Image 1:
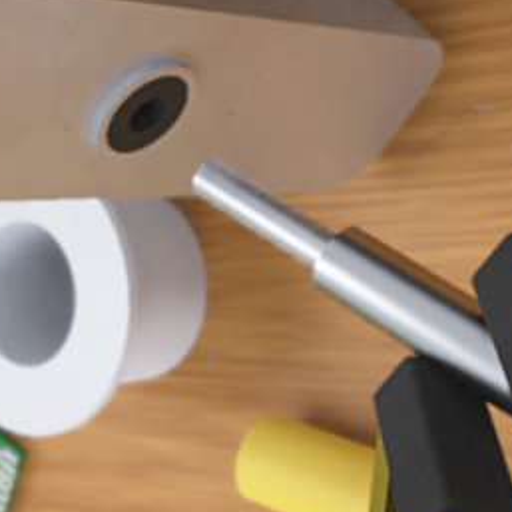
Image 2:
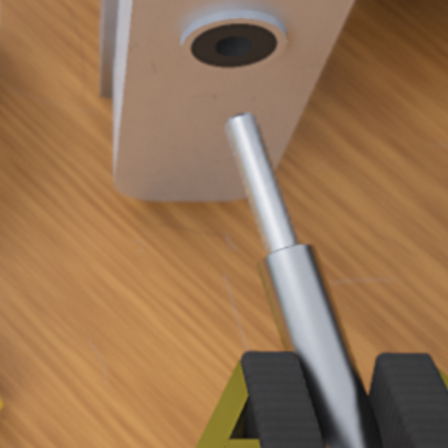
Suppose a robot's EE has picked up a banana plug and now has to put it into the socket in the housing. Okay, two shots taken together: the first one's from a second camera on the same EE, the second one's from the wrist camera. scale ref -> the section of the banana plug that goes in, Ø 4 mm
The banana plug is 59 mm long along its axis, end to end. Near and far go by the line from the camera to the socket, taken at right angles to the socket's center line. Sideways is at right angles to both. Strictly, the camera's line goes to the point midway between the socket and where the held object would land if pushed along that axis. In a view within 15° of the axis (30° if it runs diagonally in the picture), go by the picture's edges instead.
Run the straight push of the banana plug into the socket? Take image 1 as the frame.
No. Tilt the banana plug's tail end 13° to the left and 8° further from the camera, pivoting on its tip. Then guide it straight in.
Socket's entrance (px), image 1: (147, 114)
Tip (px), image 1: (203, 174)
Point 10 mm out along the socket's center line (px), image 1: (204, 177)
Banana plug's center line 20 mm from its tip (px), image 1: (355, 270)
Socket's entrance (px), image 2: (233, 46)
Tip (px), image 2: (239, 118)
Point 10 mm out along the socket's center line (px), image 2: (236, 120)
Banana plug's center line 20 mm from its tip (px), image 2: (291, 273)
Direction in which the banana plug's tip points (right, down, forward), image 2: [-0.24, -0.92, 0.30]
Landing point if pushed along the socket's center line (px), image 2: (236, 45)
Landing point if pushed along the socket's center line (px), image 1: (147, 112)
